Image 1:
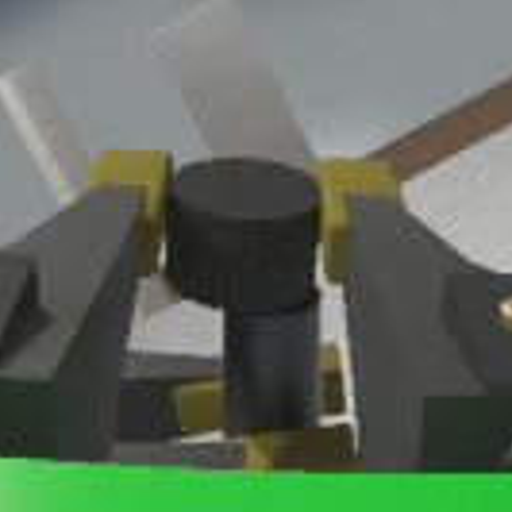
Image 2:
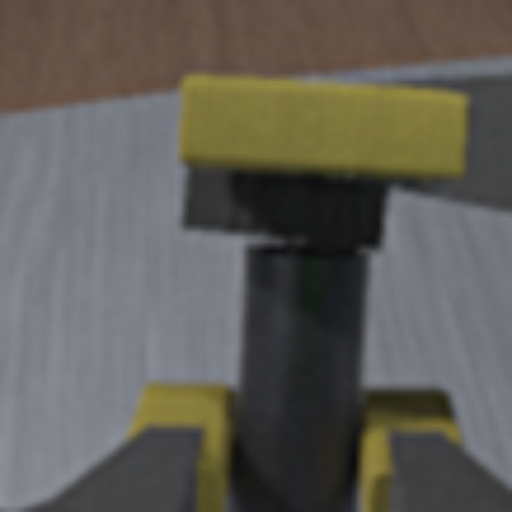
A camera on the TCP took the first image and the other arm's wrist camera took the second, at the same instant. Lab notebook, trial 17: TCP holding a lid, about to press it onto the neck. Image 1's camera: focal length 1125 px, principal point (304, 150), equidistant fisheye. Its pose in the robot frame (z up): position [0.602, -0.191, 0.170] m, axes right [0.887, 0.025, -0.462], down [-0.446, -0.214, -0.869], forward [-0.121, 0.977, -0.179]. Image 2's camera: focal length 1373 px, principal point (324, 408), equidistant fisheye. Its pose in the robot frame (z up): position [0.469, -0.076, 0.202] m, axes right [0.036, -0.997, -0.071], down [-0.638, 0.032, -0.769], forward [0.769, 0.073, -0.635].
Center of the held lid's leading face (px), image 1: (239, 275)
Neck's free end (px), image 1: (272, 292)
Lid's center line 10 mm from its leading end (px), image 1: (245, 199)
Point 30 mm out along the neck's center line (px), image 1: (272, 43)
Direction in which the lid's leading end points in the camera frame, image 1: [-0.09, 0.93, 0.36]
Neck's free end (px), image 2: (308, 248)
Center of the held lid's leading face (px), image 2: (281, 239)
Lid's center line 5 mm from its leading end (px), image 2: (287, 183)
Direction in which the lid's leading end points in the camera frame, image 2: [-0.11, 0.99, 0.12]
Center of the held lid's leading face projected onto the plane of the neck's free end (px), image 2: (280, 250)
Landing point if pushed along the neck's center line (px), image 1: (239, 283)
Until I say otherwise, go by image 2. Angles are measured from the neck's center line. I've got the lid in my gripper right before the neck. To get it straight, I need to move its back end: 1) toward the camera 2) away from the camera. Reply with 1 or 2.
1
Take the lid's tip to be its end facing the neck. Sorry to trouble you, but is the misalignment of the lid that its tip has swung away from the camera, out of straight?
No
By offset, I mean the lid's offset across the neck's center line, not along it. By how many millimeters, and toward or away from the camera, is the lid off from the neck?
4 mm toward the camera.
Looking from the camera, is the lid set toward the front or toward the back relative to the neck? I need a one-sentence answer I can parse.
It is set toward the front.
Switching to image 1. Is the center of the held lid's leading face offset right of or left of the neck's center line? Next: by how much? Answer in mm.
Left, 4 mm
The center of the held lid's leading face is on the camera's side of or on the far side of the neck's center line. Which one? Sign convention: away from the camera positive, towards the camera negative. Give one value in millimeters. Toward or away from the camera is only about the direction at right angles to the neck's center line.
2
